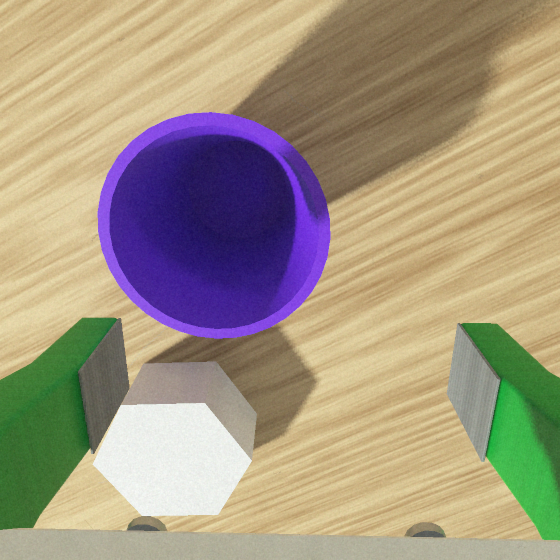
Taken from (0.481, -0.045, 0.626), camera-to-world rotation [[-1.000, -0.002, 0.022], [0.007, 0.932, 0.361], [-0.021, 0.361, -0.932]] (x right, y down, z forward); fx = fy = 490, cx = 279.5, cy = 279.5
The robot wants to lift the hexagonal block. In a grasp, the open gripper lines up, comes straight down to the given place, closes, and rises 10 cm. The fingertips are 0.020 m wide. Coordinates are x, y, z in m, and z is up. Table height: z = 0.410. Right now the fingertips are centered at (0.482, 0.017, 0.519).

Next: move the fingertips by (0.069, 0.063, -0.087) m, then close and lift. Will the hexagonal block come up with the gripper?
No

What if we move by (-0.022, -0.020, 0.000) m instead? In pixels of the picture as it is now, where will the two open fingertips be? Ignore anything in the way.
(207, 280) and (556, 284)
